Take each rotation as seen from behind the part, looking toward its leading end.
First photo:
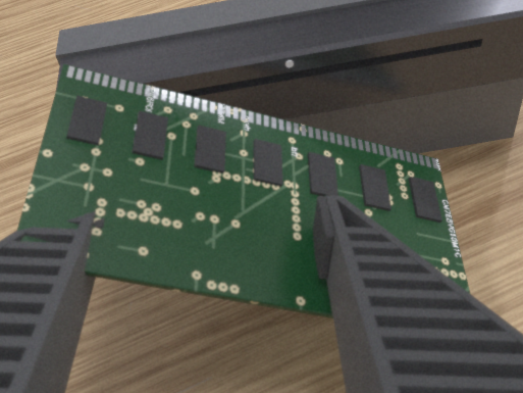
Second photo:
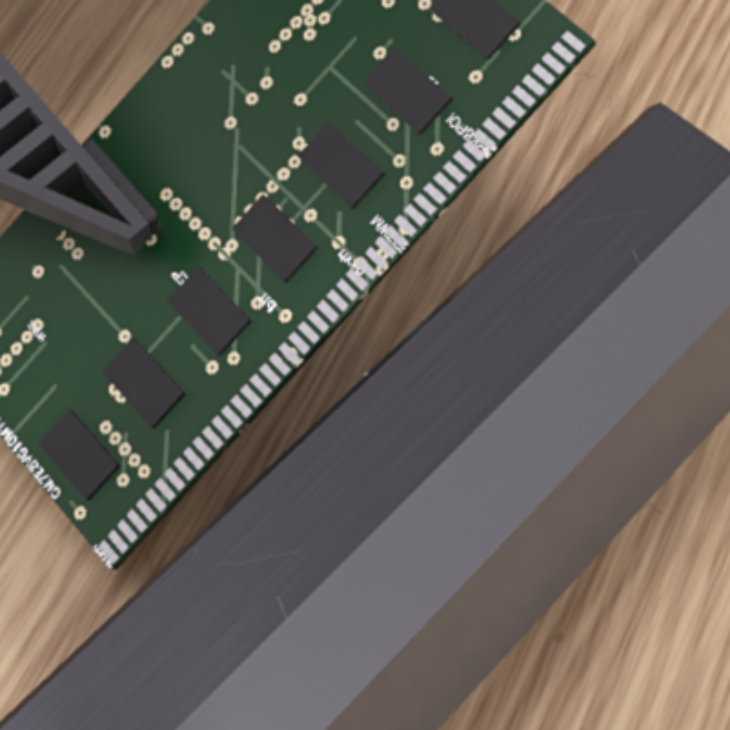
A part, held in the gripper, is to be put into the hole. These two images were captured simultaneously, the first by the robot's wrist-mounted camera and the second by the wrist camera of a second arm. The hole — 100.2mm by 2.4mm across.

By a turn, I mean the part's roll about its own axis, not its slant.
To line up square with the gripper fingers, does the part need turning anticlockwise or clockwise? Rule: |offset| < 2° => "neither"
anticlockwise
